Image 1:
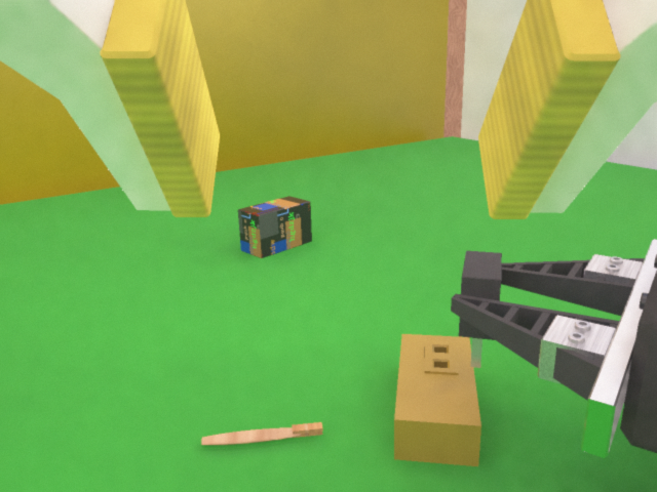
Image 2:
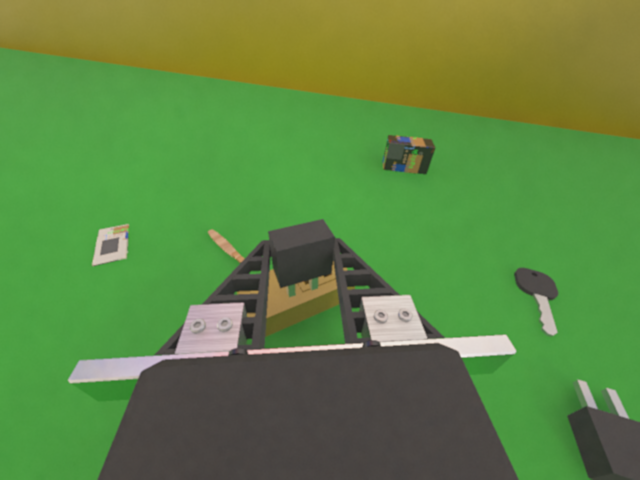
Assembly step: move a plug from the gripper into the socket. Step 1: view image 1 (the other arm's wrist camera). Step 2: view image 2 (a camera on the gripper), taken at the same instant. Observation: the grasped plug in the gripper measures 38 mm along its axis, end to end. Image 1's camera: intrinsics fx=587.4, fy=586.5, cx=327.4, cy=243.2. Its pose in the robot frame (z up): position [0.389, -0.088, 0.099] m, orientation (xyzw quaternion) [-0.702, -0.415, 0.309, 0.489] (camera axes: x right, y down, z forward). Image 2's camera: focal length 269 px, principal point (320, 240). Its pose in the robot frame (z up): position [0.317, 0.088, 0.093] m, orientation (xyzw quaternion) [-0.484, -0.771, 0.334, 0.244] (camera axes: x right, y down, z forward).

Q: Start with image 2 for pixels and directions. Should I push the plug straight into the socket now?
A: No. Twist the plug 7° counterclockwise, as seen from its top. Move the plug 7.6 mm right and 18.8 mm to the far side. Then guide it straight in.
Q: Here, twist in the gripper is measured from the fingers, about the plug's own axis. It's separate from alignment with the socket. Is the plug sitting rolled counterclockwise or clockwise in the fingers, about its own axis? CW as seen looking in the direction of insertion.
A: Counterclockwise
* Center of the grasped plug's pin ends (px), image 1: (476, 356)
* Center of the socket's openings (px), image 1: (440, 355)
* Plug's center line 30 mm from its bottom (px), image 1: (481, 284)
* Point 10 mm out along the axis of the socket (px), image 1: (441, 334)
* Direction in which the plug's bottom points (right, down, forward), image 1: [0.03, 0.93, 0.35]
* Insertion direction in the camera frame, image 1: [0.03, 0.94, 0.33]
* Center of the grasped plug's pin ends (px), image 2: (302, 290)
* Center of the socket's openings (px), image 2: (317, 275)
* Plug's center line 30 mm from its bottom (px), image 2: (301, 247)
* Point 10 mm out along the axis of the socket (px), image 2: (318, 263)
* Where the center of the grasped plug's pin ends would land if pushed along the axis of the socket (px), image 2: (302, 301)
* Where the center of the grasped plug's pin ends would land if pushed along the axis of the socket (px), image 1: (475, 378)
